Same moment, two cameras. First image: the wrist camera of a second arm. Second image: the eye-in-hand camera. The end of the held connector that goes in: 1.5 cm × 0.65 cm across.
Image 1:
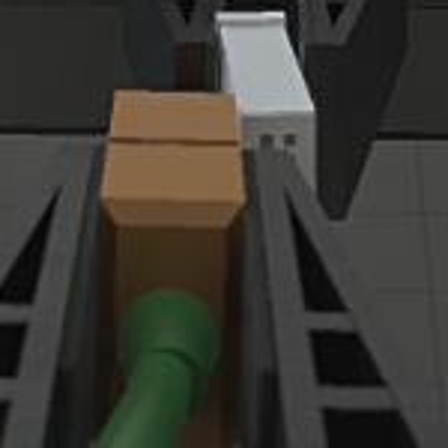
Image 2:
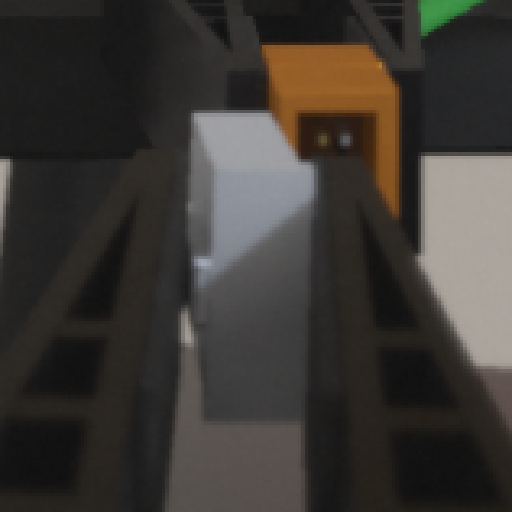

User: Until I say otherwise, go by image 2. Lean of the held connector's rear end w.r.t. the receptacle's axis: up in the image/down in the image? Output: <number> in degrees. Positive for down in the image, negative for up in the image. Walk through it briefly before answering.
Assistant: Tip at (227, 205)
20 mm back along its center line: (252, 272)
If it were straight, that would be at (235, 279)
The difference has a component of 5.8 px up in the image
At about 14.56 px/mm, that's 5.8 / 14.56 = 0.4 mm
Its rear end leans asin(0.4 / 20) = 1° that way, so its tip points down in the image
So: -1
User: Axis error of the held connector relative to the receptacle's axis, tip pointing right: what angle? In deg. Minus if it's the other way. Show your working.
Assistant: Tip at (227, 205)
20 mm back along its center line: (252, 272)
If it were straight, that would be at (235, 279)
The difference has a component of 16.6 px right
At about 13.9 px/mm, that's 16.6 / 13.9 = 1.2 mm
Its rear end leans asin(1.2 / 20) = 3° that way, so its tip points left
So: -3
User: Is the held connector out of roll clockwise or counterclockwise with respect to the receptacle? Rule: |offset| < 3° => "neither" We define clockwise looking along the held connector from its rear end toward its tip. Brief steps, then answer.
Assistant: Across its tip, its midline runs from (188, 205) to (265, 205)
Matched to the receptacle, that would run from (188, 206) to (265, 204)
So it's rolled about 2° clockwise
So: neither
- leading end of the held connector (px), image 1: (278, 197)
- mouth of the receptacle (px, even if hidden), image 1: (172, 199)
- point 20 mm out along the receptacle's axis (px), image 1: (174, 116)
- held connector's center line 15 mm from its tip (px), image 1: (260, 130)
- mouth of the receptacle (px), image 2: (336, 205)
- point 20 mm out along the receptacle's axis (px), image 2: (362, 278)
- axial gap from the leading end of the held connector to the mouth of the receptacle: 0.5 mm
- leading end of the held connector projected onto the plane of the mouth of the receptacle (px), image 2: (227, 203)
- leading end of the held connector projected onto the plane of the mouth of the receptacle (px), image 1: (278, 199)
